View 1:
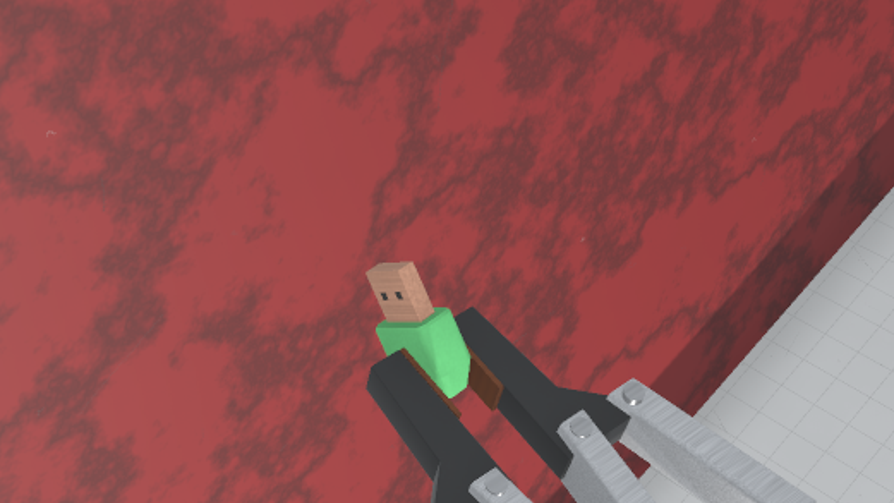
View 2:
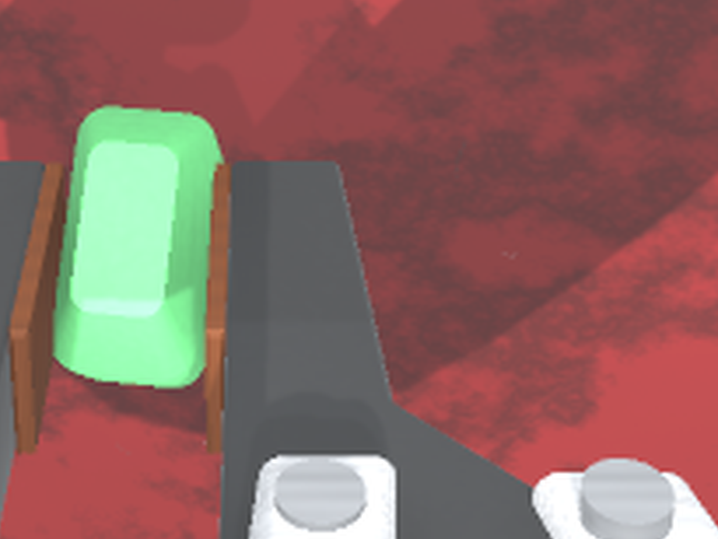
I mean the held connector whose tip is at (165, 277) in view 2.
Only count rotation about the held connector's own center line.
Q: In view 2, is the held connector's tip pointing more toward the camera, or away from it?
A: Away
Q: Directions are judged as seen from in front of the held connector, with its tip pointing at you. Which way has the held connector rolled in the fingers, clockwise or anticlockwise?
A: Anticlockwise
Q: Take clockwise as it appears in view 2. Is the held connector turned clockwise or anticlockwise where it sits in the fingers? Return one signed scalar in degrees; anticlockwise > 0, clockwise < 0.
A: -5.4
